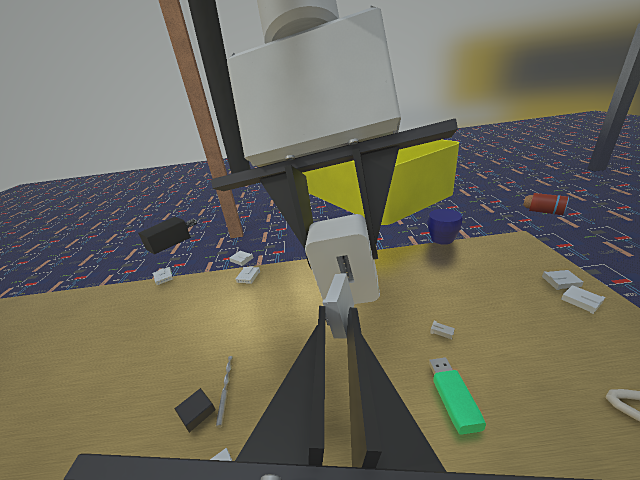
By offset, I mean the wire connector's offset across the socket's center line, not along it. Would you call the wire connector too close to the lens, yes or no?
No
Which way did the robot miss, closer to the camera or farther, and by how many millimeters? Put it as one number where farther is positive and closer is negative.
+2 mm
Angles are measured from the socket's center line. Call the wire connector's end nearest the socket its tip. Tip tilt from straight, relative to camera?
5° away from the camera.
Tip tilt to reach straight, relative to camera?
5° toward the camera.
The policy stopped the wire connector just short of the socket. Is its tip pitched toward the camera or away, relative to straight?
Its tip is pitched away from the camera.
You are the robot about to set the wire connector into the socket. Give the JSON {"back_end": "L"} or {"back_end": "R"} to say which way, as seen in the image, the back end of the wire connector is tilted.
{"back_end": "L"}
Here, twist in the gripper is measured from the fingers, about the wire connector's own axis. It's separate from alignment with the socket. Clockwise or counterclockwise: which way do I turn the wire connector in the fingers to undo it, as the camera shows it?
clockwise
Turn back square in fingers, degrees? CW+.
+18°
